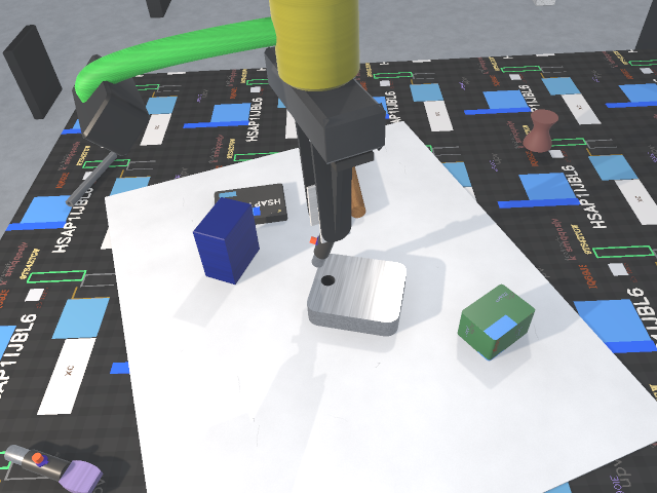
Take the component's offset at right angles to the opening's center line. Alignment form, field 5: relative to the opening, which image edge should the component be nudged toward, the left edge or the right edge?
Right edge
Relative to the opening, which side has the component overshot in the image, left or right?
Left
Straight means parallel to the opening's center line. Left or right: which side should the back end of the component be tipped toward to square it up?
Left
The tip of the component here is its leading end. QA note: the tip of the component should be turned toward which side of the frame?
Right
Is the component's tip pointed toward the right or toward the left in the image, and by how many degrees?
Toward the left, 14°
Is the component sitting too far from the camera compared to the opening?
Yes
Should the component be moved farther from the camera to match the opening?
No
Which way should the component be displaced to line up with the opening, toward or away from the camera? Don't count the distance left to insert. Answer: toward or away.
toward
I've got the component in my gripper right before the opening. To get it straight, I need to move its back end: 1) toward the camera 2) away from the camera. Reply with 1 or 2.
2
